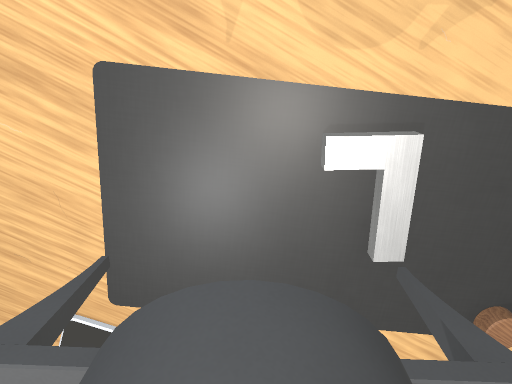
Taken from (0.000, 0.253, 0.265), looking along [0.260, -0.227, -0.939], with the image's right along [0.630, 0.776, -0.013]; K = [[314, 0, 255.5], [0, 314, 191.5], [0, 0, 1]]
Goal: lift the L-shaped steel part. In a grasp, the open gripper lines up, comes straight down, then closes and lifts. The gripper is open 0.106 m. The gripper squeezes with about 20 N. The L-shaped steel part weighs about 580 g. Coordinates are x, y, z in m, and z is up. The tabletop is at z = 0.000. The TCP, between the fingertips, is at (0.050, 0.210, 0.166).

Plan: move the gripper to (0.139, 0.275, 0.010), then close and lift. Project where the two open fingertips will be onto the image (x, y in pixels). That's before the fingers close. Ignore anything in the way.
(319, 190) and (442, 195)

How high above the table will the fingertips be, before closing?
0.010 m

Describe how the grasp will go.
It's held firmly, and lifts cleanly.
